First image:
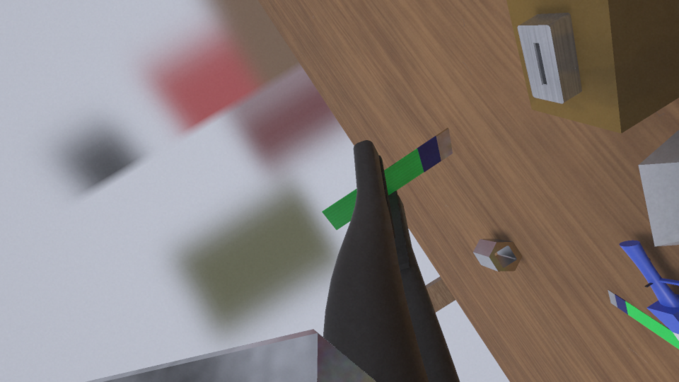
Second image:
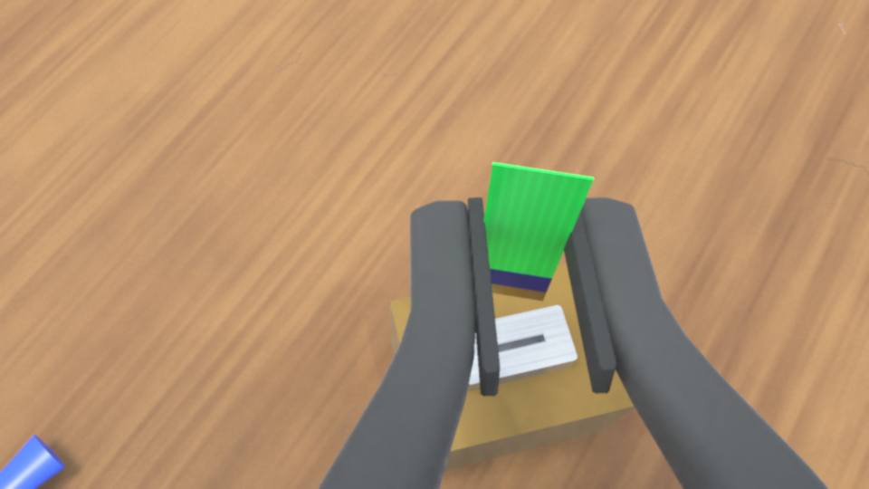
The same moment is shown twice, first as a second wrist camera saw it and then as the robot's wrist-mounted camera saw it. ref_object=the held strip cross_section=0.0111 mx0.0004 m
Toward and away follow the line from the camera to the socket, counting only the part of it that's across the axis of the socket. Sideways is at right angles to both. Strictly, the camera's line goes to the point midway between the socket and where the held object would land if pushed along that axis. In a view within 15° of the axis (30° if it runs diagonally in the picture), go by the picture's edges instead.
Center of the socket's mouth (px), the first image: (540, 64)
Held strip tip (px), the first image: (450, 141)
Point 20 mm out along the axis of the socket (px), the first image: (478, 102)
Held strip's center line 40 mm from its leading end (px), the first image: (330, 220)
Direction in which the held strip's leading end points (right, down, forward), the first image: [0.83, -0.55, 0.01]
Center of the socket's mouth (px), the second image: (515, 343)
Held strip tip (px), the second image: (507, 294)
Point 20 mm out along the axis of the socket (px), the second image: (531, 310)
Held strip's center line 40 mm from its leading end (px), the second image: (542, 173)
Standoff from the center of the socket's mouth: 31.1 mm
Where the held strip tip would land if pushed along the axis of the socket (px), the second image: (486, 349)
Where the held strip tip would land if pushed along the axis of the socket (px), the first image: (543, 83)

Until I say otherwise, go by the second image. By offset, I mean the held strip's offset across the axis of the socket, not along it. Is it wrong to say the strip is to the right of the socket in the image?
Yes

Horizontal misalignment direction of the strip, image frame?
left

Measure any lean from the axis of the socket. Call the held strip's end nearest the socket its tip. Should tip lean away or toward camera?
toward

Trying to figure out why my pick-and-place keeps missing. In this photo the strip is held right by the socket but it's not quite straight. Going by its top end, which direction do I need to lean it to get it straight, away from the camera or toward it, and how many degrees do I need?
Away from the camera, 2°

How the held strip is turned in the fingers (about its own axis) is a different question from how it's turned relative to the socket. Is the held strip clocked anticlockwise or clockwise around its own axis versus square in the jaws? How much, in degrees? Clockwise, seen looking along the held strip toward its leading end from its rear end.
Clockwise, 11 degrees

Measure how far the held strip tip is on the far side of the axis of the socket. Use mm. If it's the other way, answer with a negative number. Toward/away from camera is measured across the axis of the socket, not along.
-3.4

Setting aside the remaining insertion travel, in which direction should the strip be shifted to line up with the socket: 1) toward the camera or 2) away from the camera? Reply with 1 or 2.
2

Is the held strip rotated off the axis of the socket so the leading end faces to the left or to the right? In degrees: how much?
Right, 2 degrees

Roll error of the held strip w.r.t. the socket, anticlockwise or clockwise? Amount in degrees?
Clockwise, 23 degrees

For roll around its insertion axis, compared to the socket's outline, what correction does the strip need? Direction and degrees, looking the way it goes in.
Counterclockwise 23°

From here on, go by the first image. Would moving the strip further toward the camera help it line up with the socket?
Yes

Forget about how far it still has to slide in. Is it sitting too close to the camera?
No
